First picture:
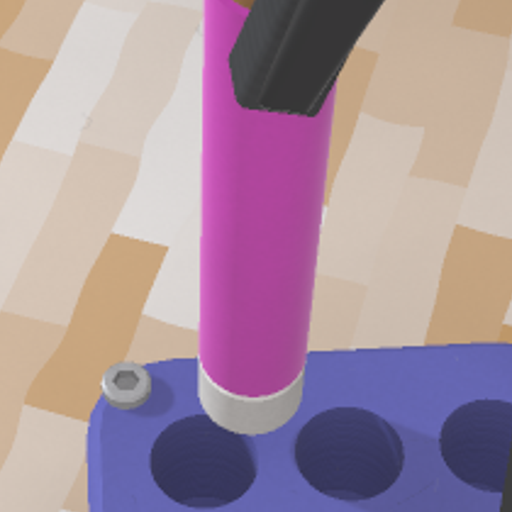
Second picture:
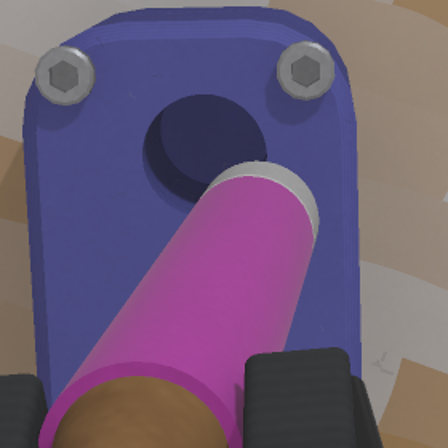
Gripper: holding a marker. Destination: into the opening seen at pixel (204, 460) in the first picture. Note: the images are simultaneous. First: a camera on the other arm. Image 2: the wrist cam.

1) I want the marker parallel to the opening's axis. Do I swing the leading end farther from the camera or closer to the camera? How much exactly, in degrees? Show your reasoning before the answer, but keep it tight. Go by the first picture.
Leading end at (249, 392)
50 mm back along its center line: (265, 150)
If it were straight, that would be at (260, 128)
The difference has a component of 21.9 px closer to the camera
At about 7.33 px/mm, that's 21.9 / 7.33 = 3.0 mm
Its rear end leans asin(3.0 / 50) = 3° that way, so its leading end points farther from the camera
Final answer: closer, 3°
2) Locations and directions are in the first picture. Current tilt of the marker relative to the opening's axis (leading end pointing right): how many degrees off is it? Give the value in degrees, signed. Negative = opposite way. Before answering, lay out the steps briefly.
Leading end at (249, 392)
50 mm back along its center line: (265, 150)
If it were straight, that would be at (260, 128)
The difference has a component of 5.1 px right
At about 9.74 px/mm, that's 5.1 / 9.74 = 0.5 mm
Its rear end leans asin(0.5 / 50) = 1° that way, so its leading end points left
Final answer: -1
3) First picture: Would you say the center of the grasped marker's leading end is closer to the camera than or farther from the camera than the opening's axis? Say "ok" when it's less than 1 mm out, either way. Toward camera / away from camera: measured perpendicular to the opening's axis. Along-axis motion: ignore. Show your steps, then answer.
Leading end at (249, 392), opening at (204, 460)
Gap along the axis ≈ 5.7 mm
Pushed straight in, it lands at (248, 417)
Its miss has a component of 44.6 px farther from the camera
Scale that way ≈ 6.73 px/mm
Offset = 44.6 / 6.73 = 6.6 mm
Final answer: farther
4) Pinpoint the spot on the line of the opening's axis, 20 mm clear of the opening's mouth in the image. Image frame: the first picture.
(204, 372)
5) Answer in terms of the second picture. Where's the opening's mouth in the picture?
(204, 155)
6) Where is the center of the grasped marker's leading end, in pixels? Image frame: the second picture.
(259, 218)
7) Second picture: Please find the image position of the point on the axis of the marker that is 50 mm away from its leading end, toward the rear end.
(198, 344)
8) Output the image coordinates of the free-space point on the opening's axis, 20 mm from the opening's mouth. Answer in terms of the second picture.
(190, 186)
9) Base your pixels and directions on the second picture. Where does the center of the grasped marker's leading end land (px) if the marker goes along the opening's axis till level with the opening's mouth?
(261, 209)
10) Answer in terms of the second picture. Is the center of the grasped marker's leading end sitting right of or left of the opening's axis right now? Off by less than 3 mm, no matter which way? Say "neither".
right
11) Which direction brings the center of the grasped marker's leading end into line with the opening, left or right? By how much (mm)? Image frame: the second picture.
left, 6.2 mm
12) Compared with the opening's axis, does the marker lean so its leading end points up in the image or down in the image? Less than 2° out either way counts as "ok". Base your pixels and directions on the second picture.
ok
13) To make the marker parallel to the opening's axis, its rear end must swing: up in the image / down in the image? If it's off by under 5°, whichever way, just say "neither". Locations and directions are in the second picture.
neither
